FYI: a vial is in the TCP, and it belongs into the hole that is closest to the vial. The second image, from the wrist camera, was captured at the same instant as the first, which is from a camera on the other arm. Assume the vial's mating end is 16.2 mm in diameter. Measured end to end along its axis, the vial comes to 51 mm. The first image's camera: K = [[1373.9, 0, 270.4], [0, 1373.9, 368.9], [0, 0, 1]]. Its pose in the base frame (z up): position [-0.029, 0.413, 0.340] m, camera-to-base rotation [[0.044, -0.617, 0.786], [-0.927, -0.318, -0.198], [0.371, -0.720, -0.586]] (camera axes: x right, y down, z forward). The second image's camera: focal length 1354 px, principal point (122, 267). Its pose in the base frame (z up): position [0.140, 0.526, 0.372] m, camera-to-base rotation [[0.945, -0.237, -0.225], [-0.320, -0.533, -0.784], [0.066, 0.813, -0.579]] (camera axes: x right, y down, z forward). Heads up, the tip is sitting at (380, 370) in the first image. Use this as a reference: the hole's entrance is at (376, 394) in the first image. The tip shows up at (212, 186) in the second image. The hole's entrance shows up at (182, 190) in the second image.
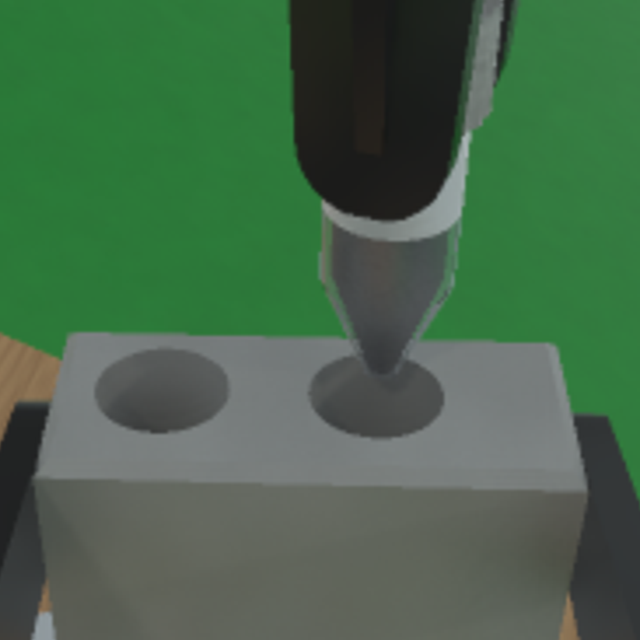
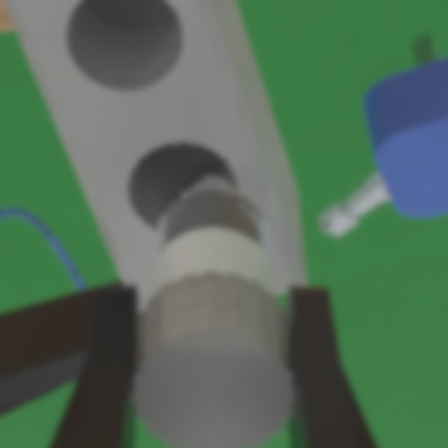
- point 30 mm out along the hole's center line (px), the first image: (390, 185)
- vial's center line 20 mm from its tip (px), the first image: (389, 238)
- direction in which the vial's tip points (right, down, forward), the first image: [-0.01, 0.79, 0.61]
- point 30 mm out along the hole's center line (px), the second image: (179, 303)
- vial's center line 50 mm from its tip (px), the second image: (213, 393)
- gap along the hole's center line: 0.2 mm
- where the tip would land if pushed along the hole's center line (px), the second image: (212, 185)
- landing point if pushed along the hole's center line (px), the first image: (380, 371)
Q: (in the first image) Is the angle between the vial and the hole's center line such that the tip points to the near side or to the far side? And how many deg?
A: 0°
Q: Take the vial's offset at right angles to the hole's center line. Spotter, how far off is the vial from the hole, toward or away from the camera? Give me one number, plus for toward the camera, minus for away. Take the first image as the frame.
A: -4.6 mm
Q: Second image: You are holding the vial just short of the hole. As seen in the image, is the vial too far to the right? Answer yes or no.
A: Yes
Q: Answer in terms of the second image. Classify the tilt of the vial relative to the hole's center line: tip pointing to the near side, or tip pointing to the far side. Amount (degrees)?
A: 0°
